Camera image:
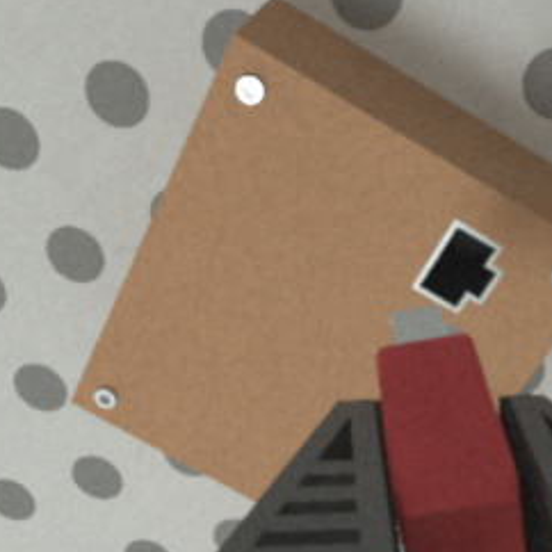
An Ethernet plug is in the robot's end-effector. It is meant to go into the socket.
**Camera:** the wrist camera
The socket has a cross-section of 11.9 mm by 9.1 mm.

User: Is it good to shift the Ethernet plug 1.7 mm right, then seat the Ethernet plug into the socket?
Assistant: No. Tilt the Ethernet plug's tail end 11° left and 10° away from the camera, pivoting on its tip. Turn it 38° clockwise, as seen from its tail end. Then make that move, and slide it straight in.
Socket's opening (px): [456, 267]
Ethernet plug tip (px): [420, 347]
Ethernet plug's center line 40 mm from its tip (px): [453, 498]
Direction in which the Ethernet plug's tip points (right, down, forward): [-0.04, -0.48, 0.88]
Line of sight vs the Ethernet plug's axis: 23°
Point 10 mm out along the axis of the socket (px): [448, 297]
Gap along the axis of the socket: 26.5 mm
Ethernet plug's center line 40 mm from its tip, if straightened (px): [363, 533]
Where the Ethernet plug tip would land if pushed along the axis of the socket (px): [447, 262]
